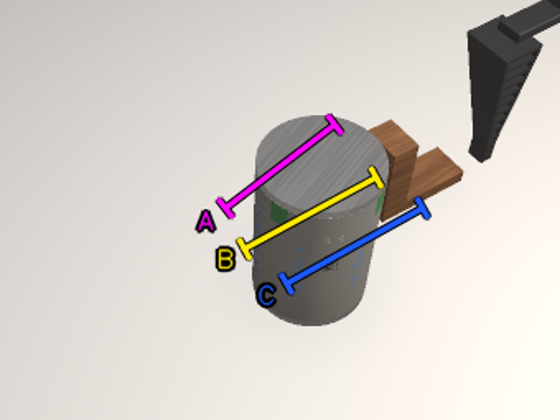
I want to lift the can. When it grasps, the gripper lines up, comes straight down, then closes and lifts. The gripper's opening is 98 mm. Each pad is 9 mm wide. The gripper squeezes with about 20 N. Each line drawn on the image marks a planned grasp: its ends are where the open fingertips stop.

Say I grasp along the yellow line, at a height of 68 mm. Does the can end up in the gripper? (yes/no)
yes
